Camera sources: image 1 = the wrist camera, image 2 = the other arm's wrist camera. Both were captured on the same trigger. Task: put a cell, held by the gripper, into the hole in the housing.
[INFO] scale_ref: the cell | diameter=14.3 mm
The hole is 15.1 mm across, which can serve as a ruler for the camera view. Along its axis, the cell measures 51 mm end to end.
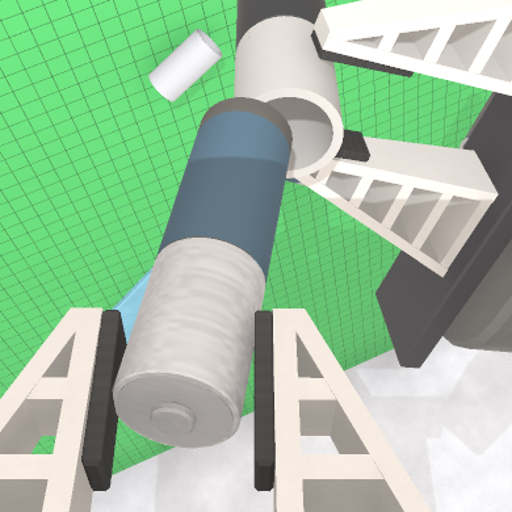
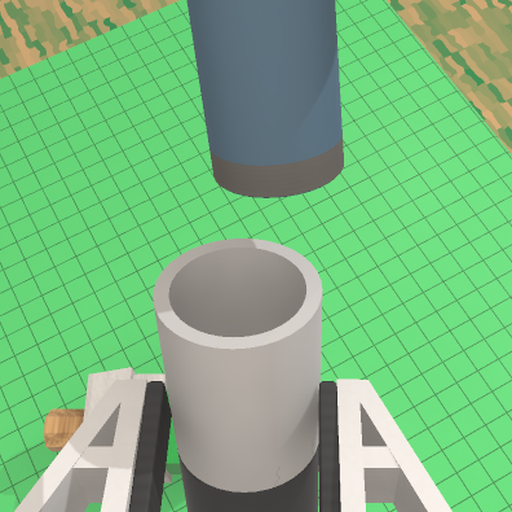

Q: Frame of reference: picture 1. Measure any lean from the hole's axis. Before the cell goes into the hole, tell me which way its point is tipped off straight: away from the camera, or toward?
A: Toward

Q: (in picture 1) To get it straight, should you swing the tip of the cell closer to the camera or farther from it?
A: farther

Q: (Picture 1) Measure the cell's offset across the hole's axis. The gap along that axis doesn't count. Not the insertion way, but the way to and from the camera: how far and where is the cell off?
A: 7 mm too close to the camera

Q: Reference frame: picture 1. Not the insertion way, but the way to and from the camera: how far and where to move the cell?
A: 7 mm farther from the camera

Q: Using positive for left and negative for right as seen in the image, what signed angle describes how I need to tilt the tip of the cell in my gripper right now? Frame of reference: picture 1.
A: 9°

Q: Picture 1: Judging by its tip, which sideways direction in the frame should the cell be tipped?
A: Left

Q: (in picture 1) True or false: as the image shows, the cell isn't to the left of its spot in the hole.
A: False
